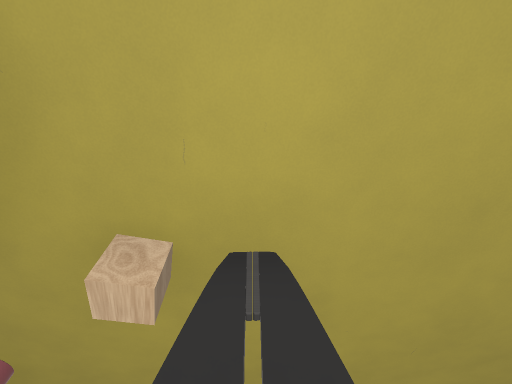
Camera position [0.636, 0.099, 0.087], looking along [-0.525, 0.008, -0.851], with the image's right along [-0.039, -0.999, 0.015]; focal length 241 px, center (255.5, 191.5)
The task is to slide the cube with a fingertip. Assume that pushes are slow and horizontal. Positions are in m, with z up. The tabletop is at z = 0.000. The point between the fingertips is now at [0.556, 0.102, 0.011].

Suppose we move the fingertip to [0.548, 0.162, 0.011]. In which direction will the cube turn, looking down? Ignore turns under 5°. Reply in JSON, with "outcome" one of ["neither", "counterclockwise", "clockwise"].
{"outcome": "counterclockwise"}

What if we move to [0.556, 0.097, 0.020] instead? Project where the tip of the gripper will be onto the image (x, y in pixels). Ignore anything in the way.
[265, 270]

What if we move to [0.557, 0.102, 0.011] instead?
[252, 254]
